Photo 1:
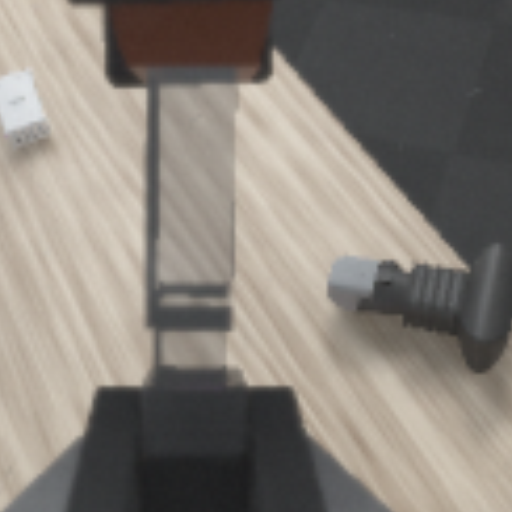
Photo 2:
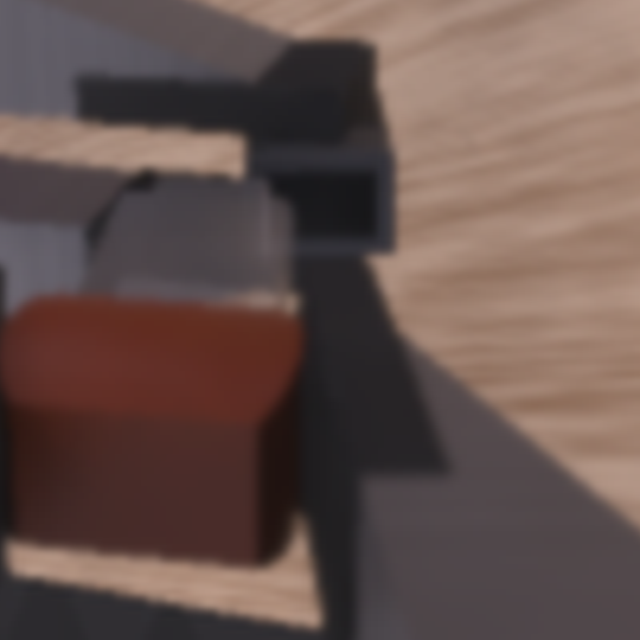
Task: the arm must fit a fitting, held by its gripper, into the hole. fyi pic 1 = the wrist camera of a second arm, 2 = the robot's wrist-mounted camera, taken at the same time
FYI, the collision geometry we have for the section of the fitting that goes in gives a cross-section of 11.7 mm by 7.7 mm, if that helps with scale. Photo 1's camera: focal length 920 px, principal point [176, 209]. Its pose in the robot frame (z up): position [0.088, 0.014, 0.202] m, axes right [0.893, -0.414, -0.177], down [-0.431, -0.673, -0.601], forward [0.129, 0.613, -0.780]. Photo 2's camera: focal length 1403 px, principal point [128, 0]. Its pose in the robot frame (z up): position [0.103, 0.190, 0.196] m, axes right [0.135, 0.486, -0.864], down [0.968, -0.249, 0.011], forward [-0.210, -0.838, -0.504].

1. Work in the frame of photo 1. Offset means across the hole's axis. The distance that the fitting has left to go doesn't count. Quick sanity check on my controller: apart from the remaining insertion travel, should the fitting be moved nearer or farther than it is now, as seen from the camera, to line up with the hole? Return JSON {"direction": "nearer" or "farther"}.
{"direction": "farther"}
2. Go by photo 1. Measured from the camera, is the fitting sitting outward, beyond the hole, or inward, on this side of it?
Inward
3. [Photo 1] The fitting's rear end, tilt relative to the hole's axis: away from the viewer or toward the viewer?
toward
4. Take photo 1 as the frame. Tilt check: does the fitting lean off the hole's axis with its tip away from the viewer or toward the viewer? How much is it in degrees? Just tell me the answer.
5 degrees away
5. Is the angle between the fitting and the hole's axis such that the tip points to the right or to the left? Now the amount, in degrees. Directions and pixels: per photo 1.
1 degree left
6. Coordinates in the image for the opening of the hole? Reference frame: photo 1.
[194, 375]
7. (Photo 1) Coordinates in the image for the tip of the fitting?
[191, 377]
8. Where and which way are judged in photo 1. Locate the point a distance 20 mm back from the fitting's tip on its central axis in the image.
[193, 193]
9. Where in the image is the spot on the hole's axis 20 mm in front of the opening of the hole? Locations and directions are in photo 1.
[193, 210]
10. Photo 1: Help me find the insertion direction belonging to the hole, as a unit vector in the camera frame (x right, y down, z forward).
[0.01, 1.00, -0.04]
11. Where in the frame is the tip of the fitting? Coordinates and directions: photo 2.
[214, 209]
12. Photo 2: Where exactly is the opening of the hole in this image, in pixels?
[320, 205]
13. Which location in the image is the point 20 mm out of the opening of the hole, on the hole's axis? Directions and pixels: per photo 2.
[328, 289]
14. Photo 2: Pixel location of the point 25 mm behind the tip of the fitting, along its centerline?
[181, 322]
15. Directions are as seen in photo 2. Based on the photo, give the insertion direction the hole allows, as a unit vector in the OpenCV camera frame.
[0.09, -0.25, 0.96]
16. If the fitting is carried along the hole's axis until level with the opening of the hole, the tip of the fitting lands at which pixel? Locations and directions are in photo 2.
[214, 204]
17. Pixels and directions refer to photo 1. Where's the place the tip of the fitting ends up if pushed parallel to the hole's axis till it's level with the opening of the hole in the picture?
[191, 390]
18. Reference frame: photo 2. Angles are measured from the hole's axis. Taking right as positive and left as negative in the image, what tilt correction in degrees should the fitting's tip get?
-5°
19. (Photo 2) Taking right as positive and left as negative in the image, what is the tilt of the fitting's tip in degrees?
5°
